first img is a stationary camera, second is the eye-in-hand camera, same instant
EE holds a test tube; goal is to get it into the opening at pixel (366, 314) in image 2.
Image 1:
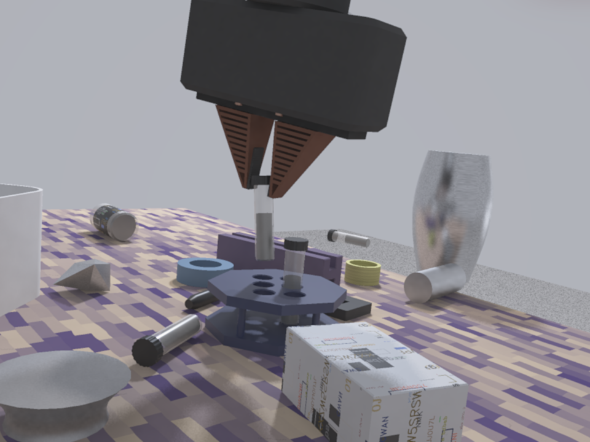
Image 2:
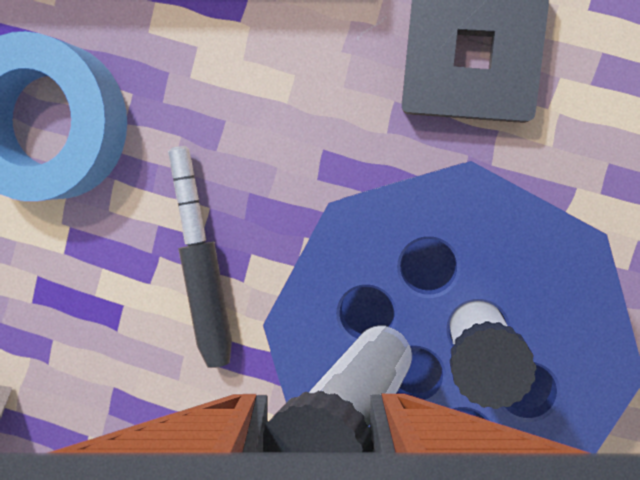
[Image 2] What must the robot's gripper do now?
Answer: Tilt the test tube's rear end 8° right, pivoting on its tip. Move the test tube 5.2 mm left and 5.8 mm toward the top of the picture. Then push it straight in.
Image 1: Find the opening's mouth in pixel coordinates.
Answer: (262, 277)
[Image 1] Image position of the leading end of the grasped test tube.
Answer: (265, 259)
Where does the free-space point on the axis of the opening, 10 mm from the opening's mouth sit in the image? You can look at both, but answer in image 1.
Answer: (263, 263)
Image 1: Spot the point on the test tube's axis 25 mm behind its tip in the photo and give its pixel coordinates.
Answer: (264, 224)
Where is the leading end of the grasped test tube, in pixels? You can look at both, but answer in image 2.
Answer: (383, 353)
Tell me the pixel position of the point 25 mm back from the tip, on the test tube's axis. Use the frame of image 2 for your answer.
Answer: (360, 387)
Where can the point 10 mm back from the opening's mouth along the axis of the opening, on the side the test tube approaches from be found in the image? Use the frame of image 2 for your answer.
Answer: (363, 323)
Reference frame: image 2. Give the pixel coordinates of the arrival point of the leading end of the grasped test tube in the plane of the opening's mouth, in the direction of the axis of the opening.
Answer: (386, 337)
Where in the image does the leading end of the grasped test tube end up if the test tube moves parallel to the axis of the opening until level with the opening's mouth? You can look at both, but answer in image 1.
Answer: (263, 279)
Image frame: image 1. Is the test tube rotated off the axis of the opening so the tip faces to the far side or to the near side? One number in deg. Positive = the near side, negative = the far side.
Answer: 5
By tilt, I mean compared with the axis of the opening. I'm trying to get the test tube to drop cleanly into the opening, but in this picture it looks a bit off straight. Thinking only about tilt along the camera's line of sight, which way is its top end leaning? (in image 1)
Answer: Away from the camera
